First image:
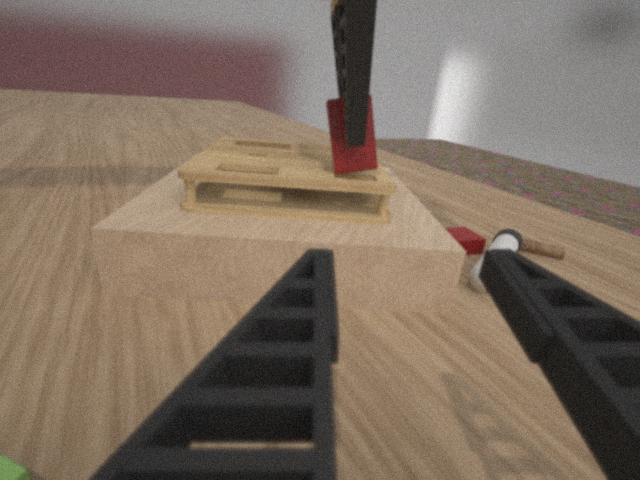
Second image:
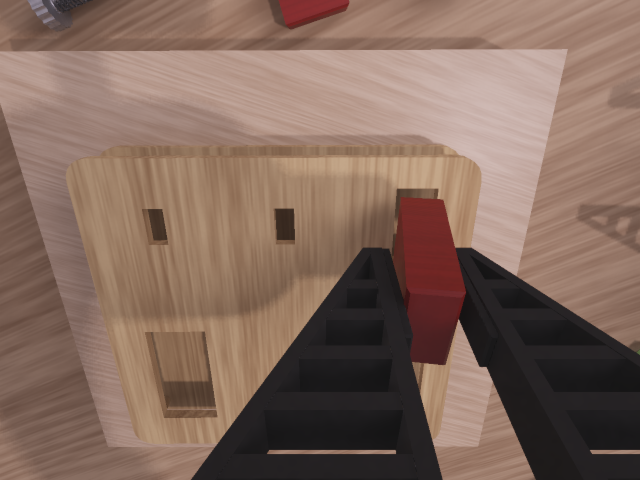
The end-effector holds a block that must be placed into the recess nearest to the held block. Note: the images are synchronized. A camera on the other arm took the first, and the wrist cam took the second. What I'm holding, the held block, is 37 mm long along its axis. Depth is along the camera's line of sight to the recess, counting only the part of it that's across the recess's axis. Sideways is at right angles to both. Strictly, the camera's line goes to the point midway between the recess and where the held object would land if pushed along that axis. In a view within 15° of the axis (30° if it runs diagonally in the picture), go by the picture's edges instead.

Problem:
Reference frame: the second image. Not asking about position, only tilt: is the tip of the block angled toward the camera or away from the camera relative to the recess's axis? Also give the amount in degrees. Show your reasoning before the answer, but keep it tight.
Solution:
Tip at [416, 230]
30 mm back along its center line: [425, 307]
If it were straight, that would be at [449, 284]
The difference has a component of 11.4 px away from the camera
At about 3.92 px/mm, that's 11.4 / 3.92 = 2.9 mm
Its tail end leans asin(2.9 / 30) = 6° that way, so its tip points toward the camera
Answer: Toward, 6°
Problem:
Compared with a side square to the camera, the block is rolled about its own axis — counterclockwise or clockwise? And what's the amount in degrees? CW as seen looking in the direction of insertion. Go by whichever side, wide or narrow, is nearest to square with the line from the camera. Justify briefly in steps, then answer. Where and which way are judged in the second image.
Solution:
Across its tip, its midline runs from [399, 229] to [433, 231]
Square to the camera, that would run from [399, 232] to [433, 228]
So it's rolled about 12° clockwise
Answer: Clockwise, 12°
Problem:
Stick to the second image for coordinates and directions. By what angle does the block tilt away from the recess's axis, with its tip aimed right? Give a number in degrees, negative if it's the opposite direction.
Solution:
13
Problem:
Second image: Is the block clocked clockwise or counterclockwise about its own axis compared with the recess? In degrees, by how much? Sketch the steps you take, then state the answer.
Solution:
Across its tip, its midline runs from [399, 229] to [433, 231]
Matched to the recess, that would run from [399, 229] to [433, 231]
So it's rolled about 0°
Answer: 0°
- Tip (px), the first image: [355, 171]
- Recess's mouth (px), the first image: [355, 176]
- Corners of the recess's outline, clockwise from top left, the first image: [333, 172], [374, 175], [378, 180], [334, 177]
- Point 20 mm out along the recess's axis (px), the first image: [359, 138]
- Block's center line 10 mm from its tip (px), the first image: [353, 151]
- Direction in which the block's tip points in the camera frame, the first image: [0.13, 0.96, 0.26]
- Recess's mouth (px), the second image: [413, 226]
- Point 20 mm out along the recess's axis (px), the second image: [432, 257]
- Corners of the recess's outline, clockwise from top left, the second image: [396, 188], [438, 188], [429, 261], [391, 261]
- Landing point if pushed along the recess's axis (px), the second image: [413, 226]
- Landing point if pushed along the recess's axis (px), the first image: [354, 176]
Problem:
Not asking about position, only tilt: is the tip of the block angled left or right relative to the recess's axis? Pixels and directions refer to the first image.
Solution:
Right
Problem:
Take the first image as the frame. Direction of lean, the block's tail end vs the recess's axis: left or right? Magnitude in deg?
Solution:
Left, 13°
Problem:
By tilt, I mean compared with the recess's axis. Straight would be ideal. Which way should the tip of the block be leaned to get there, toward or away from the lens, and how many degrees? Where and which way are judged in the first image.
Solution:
Away from the lens, 6°
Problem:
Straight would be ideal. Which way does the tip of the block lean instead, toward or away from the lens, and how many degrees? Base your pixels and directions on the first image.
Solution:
Toward the lens, 6°
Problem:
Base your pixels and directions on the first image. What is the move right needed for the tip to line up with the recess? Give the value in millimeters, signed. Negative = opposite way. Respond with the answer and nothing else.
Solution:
0.2
